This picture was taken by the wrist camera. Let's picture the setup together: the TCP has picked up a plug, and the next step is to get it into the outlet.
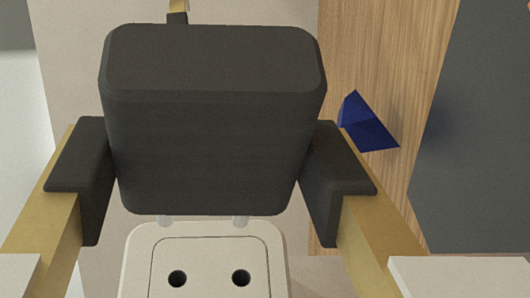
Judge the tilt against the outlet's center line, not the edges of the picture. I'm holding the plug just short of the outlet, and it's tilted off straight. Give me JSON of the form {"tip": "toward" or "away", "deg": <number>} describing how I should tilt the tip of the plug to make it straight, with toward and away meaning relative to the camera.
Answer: {"tip": "toward", "deg": 7.8}
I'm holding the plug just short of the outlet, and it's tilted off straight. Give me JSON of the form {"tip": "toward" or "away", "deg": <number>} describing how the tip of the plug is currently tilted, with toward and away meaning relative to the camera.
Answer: {"tip": "away", "deg": 7.8}
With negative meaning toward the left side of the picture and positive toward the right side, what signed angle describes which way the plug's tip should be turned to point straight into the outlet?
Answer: +4.6°
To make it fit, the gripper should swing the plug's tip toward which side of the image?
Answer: Right
